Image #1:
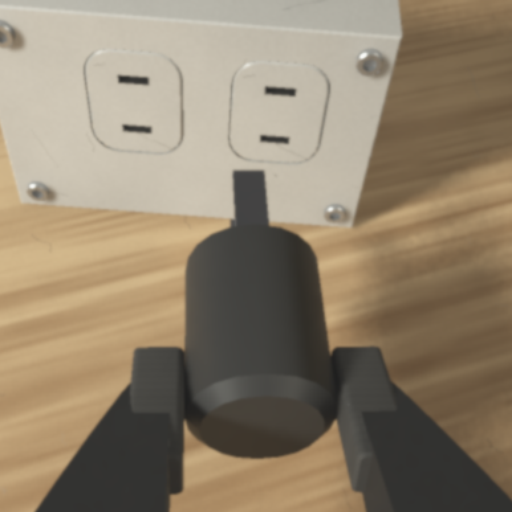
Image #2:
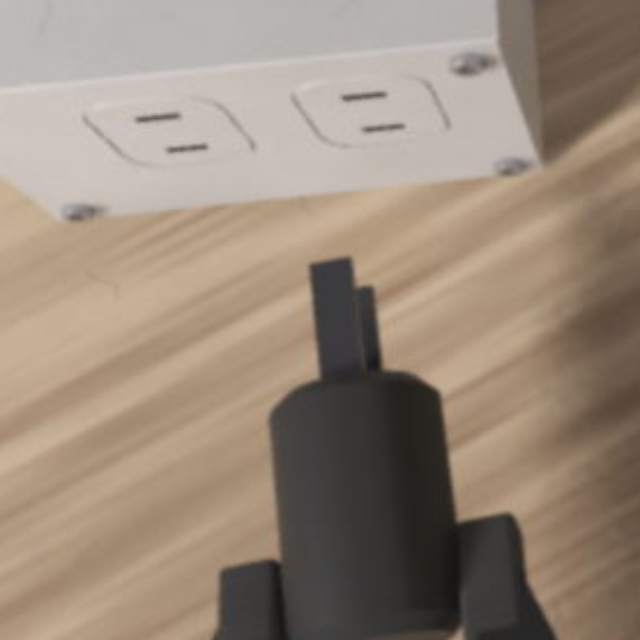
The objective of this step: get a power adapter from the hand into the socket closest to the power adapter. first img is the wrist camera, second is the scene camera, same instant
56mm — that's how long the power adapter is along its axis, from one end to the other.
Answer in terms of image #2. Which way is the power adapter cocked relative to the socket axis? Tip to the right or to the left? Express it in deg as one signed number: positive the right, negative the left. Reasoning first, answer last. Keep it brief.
Tip at [342, 274]
50 mm back along its center line: [377, 602]
If it were straight, that would be at [352, 609]
The difference has a component of 25.7 px to the right
At about 7.29 px/mm, that's 25.7 / 7.29 = 3.5 mm
Its back end leans asin(3.5 / 50) = 4° that way, so its tip points to the left
=> -4
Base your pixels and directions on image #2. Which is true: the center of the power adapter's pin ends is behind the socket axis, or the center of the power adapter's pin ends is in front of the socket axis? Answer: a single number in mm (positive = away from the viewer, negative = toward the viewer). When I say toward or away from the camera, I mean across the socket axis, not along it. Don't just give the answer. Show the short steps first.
Image #2: tip at [342, 274], socket at [373, 112]
Image #1: tip at [246, 197], socket at [277, 116]
Let g be the gap along the axis, d the offset away from image #2's camera, and s the offset to the right in image #2
s ≈ -5.6 mm
In image #2 it looks 24.5 mm out along the axis: 0.91 g + 0.41 d + 0.01 s = 24.5
In image #1 it looks 15.6 mm out along the axis: 0.61 g + 0.76 d + 0.23 s = 15.6
Solving: g = 26.6 mm, d = 0.9 mm
=> 0.9
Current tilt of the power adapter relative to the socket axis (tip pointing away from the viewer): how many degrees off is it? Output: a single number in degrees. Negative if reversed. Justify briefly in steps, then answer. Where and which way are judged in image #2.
If it were straight, the power adapter would be seen about 72° from end-on
It's seen about 68° from end-on
Its back end leans 72 - 68 = 4° toward the viewer, so its tip points away from the viewer
=> 4
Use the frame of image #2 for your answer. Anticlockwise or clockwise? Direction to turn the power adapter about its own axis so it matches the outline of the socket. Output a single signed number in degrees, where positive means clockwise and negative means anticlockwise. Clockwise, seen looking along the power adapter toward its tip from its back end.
1
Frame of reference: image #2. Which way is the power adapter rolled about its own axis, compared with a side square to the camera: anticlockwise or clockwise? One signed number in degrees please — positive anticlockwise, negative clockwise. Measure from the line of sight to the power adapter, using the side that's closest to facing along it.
13
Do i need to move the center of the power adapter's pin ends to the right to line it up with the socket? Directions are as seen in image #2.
Yes
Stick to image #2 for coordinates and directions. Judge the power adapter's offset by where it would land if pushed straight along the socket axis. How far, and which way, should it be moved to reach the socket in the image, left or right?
5.6 mm right
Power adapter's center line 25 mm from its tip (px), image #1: [252, 287]
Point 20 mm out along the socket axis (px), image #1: [275, 178]
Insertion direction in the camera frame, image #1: [0.06, -0.85, 0.52]
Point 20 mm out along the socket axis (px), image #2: [378, 231]
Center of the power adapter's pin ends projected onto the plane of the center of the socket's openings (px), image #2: [337, 116]
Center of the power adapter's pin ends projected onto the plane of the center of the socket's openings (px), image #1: [251, 114]
